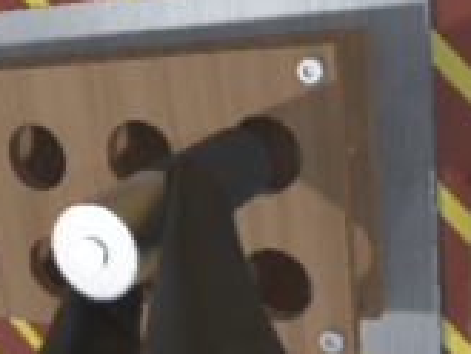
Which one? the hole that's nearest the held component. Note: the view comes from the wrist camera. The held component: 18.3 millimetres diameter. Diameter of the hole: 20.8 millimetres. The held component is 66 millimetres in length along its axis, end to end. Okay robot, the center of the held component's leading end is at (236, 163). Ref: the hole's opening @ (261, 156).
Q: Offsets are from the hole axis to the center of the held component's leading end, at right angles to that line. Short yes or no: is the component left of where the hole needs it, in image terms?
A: Yes
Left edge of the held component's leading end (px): (202, 157)
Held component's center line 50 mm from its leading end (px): (134, 227)
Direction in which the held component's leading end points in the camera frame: [0.51, -0.30, 0.80]
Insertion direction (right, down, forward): [0.51, -0.33, 0.80]
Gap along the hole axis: 8.7 mm
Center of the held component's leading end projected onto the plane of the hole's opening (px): (250, 154)
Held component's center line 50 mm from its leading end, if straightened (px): (136, 234)
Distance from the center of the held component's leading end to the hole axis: 3.0 mm
